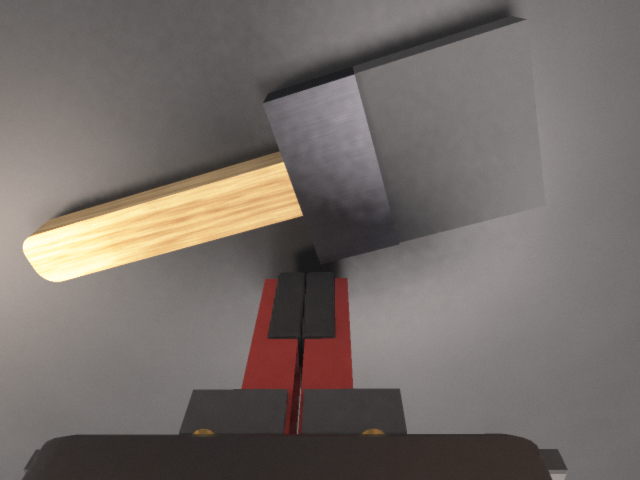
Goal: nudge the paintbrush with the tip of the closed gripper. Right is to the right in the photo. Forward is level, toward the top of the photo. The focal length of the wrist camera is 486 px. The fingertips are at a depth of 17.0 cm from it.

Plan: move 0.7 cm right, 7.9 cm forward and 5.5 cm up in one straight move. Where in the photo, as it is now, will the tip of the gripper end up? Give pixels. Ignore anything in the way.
[326, 105]

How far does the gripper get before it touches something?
About 0.9 cm

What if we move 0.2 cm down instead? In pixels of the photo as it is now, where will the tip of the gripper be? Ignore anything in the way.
[307, 293]
